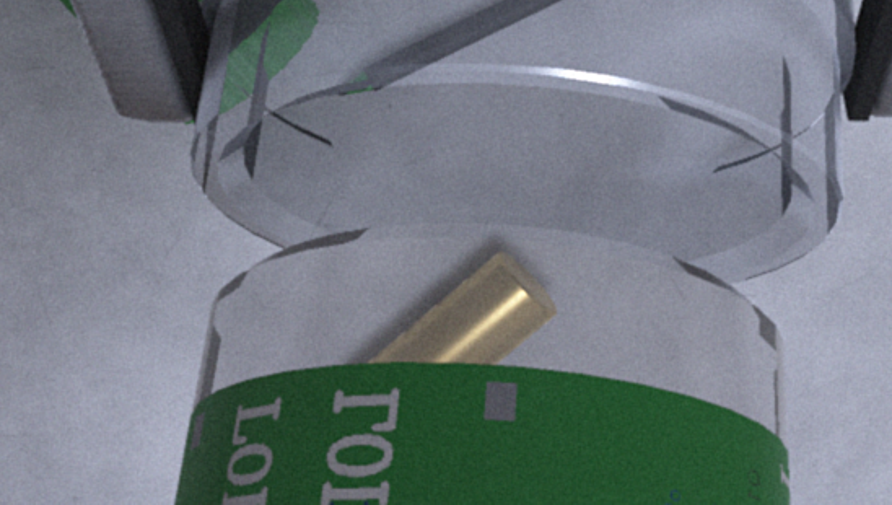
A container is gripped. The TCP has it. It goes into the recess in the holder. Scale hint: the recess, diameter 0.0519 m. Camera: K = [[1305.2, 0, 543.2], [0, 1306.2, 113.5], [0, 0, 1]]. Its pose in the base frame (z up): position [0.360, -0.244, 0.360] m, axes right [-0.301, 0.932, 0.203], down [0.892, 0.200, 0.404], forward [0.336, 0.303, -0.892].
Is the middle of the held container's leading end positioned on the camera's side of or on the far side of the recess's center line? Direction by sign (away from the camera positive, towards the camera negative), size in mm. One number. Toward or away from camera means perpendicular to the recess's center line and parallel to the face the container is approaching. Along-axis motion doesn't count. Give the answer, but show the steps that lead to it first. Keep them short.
Leading end at [499, 326], recess at [515, 210]
Gap along the axis ≈ 12.2 mm
Pushed straight in, it lands at [509, 198]
Its miss has a component of 11.9 px towards the camera
Scale that way ≈ 3.66 px/mm
Offset = 11.9 / 3.66 = 3.3 mm
So: -3.3
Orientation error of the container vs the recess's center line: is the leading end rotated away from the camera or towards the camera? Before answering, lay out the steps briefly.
If it were straight, the container would be seen about 75° from end-on
It's seen about 71° from end-on
Its back end leans 75 - 71 = 4° towards the camera, so its leading end points away from the camera
So: away
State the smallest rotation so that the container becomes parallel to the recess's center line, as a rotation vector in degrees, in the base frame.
[-1, 4, 1]
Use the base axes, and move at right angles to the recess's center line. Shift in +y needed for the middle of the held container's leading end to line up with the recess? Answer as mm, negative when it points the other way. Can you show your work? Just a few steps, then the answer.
Move right ≈ 0.7 mm, along [-0.23, 0.95, 0.22]
Move away from the camera ≈ 3.2 mm, along [0.68, 0.31, -0.66]
y: 0.7 × 0.95 + 3.2 × 0.31 = 1.7 mm
So: +1.7
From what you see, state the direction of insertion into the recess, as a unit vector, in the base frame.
[-0.69, 0.00, -0.72]
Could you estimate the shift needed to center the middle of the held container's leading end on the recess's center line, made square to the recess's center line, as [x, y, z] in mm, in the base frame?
[2.1, 1.7, -2.0]
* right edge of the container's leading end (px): [754, 343]
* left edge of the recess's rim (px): [243, 190]
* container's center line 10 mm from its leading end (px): [491, 438]
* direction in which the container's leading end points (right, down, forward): [0.05, -0.88, 0.47]
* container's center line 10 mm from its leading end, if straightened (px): [490, 440]
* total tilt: 4 deg
